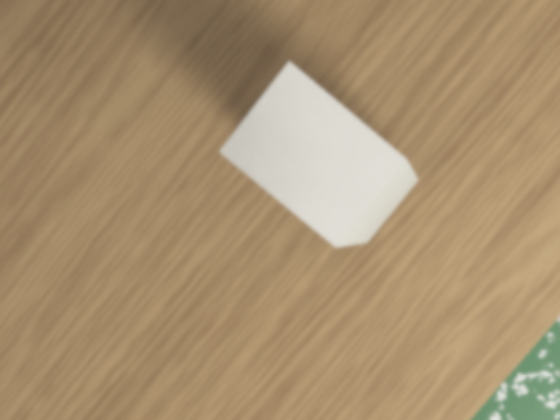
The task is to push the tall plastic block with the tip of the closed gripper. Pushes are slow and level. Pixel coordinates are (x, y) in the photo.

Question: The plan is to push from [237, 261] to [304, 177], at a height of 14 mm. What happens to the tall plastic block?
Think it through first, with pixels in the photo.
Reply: In the photo, it goes mostly up.
The center of mass is at [335, 168]. Projected to the push's height, it's at [345, 173].
The push's line passes left of the center of mass.
Pushing up, left of the center of mass, turns it clockwise.
Answer: It slides, and turns clockwise by about 15° (seen from above).
